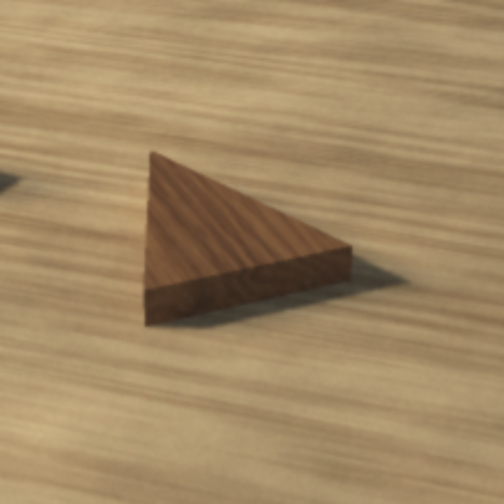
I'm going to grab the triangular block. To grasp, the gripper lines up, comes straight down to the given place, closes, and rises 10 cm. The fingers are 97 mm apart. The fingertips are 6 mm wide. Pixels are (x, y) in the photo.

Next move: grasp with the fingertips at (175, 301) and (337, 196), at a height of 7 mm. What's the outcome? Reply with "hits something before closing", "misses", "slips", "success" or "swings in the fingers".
hits something before closing
